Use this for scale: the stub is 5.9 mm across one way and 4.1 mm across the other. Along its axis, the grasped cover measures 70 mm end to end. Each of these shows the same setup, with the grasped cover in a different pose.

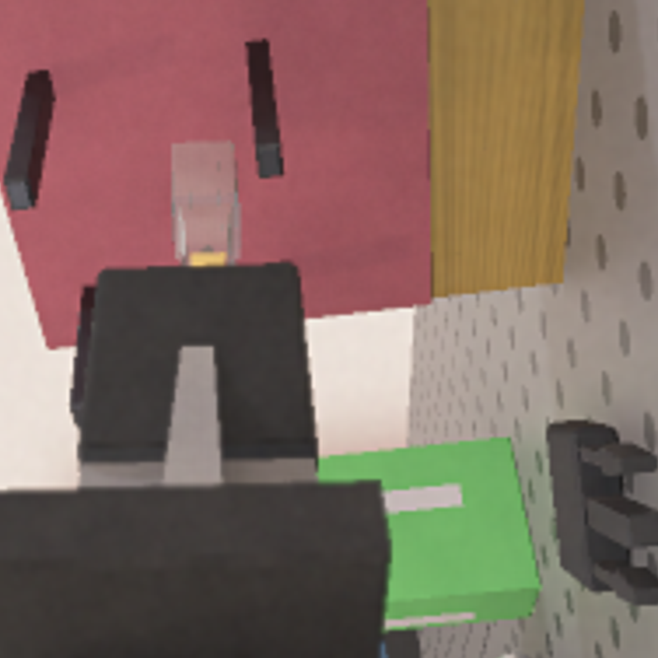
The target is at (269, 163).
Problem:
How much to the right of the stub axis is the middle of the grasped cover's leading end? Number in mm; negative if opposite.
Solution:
-10
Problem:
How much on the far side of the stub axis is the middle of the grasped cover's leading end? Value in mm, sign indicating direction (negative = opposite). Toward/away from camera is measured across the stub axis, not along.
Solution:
1
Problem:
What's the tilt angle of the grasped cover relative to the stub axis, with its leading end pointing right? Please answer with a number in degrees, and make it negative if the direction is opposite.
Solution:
-1
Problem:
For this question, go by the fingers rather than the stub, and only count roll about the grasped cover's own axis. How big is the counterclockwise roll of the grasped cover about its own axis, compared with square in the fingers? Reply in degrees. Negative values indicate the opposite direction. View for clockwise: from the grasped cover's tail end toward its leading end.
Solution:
0
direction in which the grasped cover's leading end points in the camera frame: [-0.03, -0.67, 0.74]

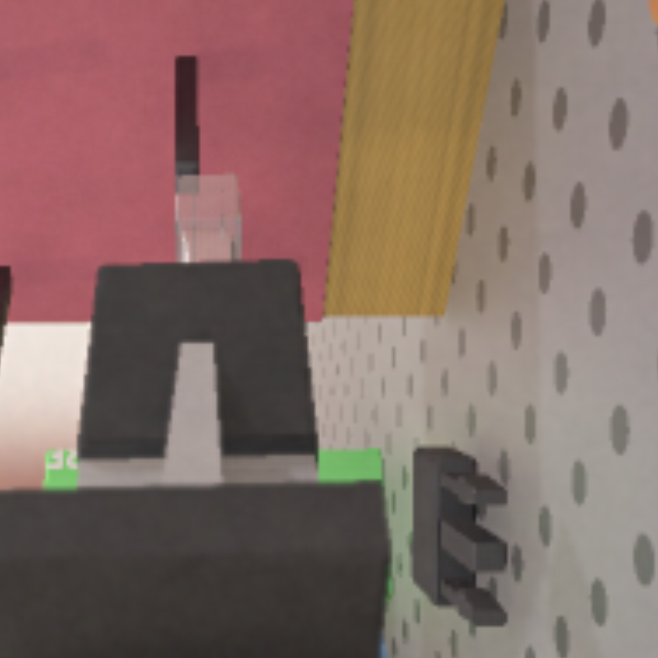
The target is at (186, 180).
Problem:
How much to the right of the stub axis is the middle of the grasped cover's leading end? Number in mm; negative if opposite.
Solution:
3
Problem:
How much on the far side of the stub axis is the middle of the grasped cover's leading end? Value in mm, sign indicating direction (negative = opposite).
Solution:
0
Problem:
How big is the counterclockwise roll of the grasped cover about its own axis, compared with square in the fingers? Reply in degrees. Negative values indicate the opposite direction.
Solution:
0
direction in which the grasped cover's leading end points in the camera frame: [-0.01, -0.59, 0.81]

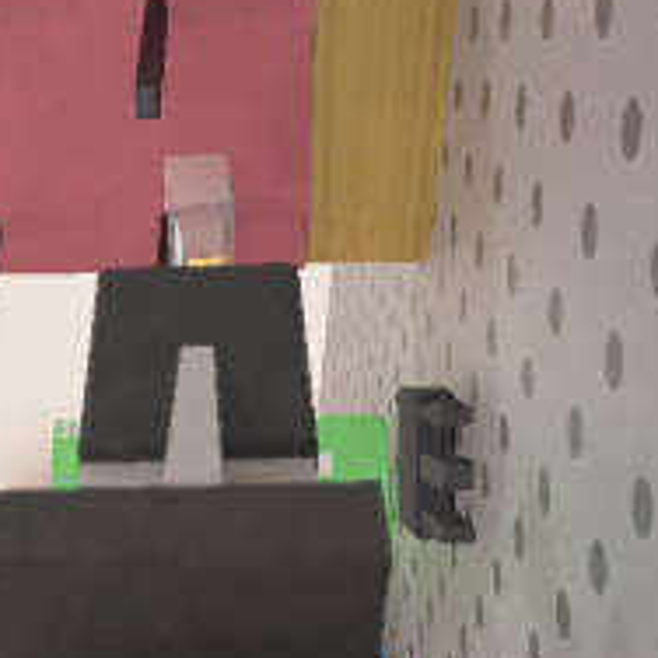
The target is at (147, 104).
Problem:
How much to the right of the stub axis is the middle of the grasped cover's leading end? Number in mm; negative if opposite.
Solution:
9
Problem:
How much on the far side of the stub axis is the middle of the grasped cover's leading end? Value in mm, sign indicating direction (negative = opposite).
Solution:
2
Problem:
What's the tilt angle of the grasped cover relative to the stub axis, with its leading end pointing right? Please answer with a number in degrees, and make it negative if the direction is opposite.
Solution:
-4
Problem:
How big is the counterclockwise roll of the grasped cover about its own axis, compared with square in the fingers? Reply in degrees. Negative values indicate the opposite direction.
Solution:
0
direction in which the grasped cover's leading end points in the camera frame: [-0.05, -0.63, 0.77]

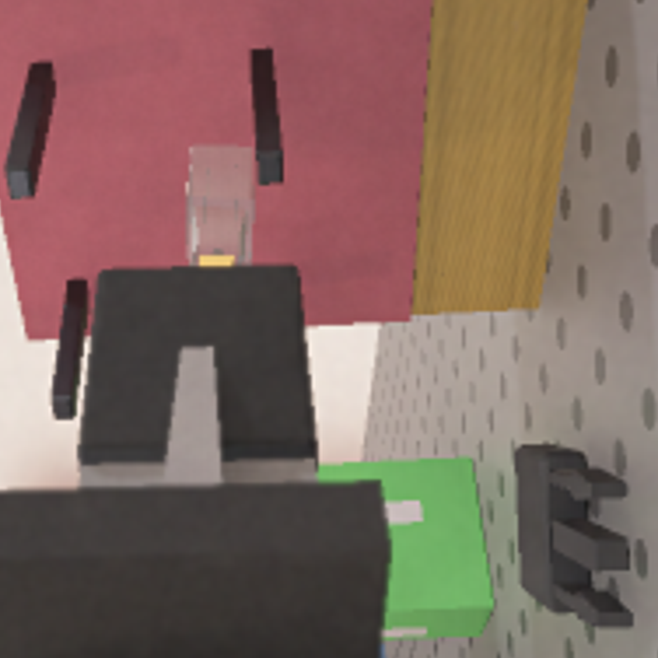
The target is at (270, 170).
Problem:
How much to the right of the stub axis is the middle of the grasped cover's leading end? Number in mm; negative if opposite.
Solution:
-8
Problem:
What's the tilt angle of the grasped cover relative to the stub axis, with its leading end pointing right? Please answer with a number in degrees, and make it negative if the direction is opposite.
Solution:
2
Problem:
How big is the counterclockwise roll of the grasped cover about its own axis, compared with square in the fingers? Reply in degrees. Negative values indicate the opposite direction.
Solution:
-2
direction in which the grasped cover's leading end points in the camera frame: [0.04, -0.66, 0.75]

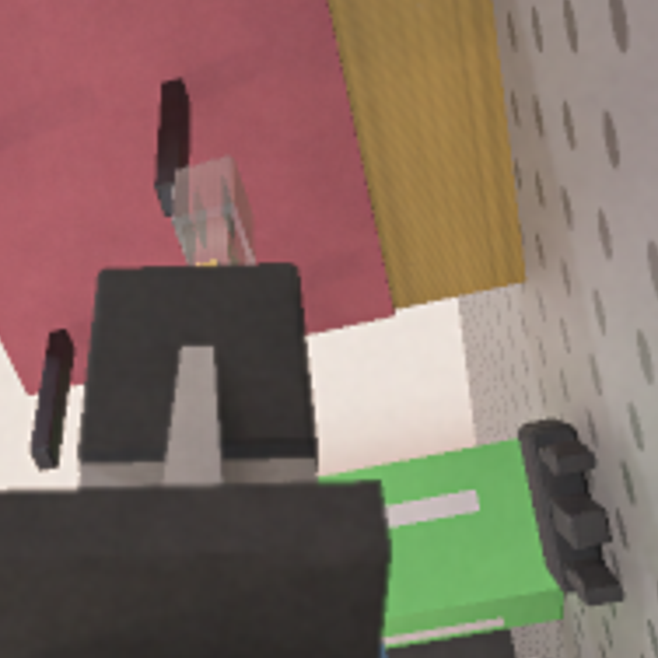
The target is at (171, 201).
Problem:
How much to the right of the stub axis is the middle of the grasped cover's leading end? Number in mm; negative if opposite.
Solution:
7
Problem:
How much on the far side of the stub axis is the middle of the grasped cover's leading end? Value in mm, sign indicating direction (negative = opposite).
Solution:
-2
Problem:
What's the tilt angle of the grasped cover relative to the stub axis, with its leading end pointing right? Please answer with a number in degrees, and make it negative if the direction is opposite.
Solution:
1
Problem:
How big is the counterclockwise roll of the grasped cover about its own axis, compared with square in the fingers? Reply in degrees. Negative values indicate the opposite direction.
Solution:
16
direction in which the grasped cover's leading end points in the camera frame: [0.01, -0.62, 0.78]

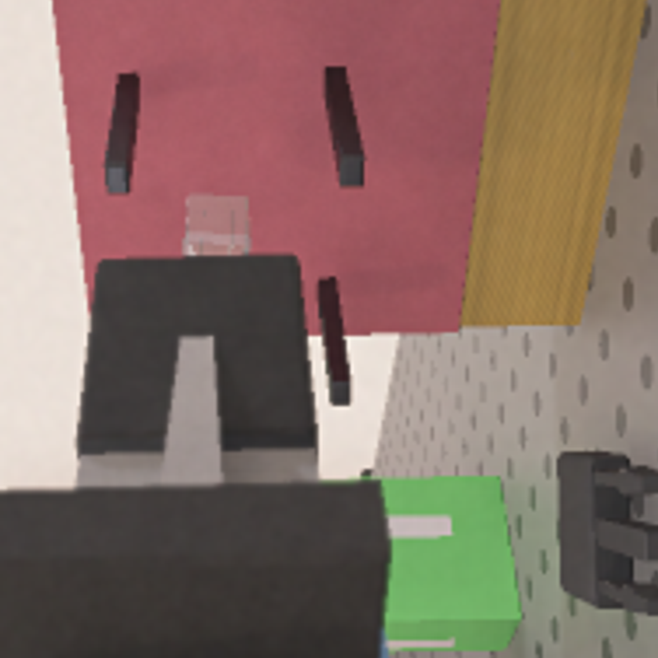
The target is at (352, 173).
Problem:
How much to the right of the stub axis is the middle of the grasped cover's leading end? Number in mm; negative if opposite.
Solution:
-23
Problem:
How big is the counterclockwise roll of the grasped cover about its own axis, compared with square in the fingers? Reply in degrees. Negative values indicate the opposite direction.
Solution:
-4
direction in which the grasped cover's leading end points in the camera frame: [0.02, -0.53, 0.85]

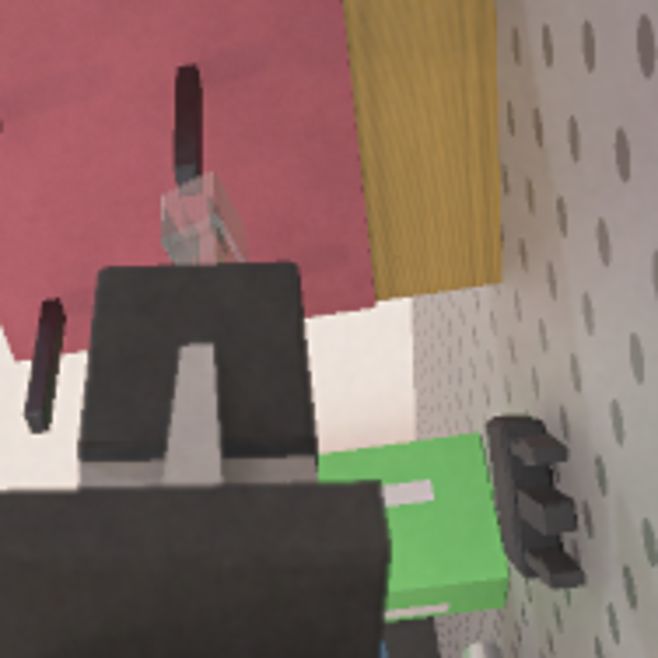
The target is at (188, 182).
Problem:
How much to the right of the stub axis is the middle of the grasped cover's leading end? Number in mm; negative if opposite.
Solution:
2
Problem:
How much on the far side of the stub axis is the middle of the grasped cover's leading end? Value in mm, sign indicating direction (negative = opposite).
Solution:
0
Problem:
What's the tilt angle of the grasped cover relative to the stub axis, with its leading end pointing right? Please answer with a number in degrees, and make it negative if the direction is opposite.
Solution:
-1
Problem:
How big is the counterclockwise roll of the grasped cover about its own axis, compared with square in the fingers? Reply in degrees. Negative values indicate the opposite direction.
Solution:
26
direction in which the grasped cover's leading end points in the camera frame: [-0.03, -0.58, 0.82]

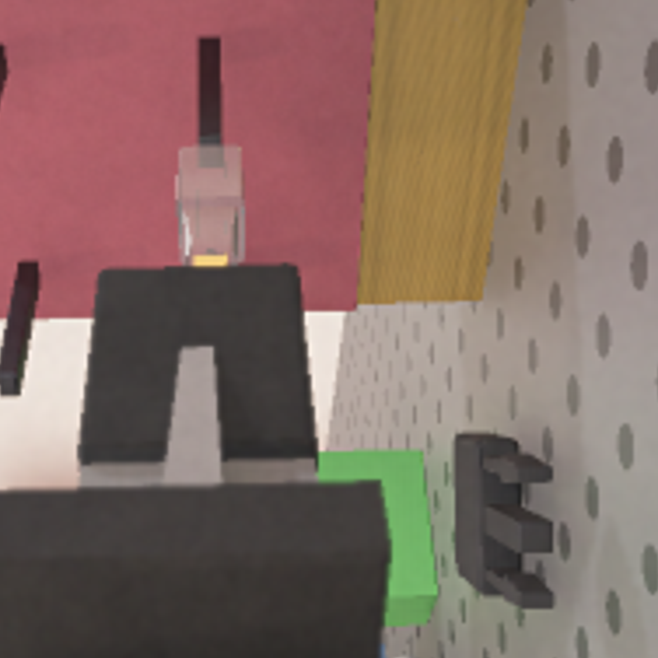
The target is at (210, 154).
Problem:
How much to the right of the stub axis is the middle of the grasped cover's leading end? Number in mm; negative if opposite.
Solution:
0
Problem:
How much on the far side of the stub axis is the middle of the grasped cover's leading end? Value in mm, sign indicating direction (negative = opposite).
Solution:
0
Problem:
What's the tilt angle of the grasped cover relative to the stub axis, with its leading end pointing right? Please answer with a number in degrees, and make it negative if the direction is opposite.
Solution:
0
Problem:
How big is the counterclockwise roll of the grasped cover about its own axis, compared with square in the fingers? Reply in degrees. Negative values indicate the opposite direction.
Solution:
0
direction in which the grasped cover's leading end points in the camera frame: [0.00, -0.66, 0.75]
